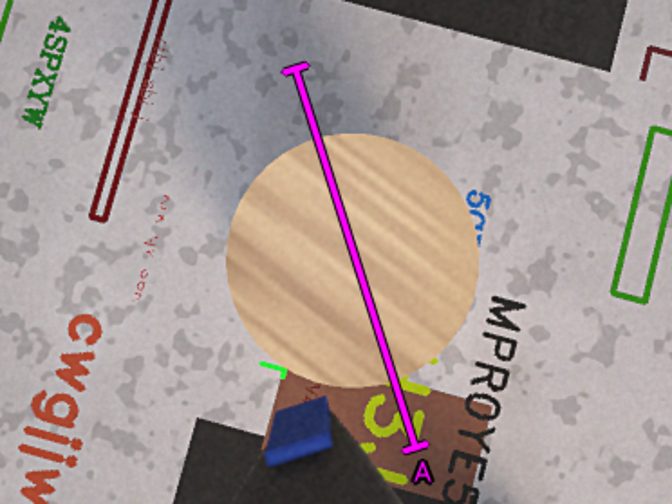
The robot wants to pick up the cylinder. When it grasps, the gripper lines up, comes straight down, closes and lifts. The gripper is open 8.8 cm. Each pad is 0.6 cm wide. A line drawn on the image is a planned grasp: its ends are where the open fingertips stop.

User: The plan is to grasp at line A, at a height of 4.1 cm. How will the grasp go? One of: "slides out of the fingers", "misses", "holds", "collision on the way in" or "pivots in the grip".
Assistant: holds
